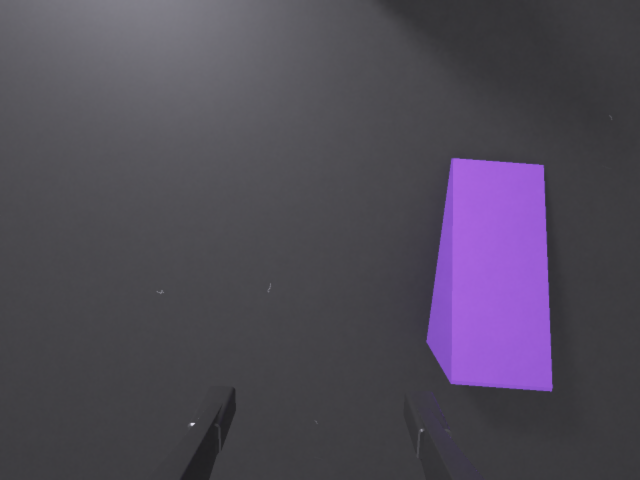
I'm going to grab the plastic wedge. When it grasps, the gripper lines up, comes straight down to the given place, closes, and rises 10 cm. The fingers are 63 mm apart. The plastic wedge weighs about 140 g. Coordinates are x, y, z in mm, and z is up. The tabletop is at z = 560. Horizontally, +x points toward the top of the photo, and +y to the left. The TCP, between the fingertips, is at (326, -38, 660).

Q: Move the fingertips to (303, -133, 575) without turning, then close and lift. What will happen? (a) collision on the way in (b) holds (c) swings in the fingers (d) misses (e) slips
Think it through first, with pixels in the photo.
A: Open fingertips: (426, 350) and (531, 352)
Their height above the table: 15 mm
Way in: clear.
The fingers overlap it by 33 mm from their tips.
Width at the pads: 52 mm
Once gripped, the pads press on it head-on.
Weight: about 140 g
Center of mass: (487, 292), 39 mm horizontally from the middle of where it's gripped
The pads can hold that.
Answer: b

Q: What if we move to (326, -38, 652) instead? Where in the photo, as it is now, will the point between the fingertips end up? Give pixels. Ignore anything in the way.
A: (319, 389)

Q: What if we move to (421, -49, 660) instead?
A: (352, 139)
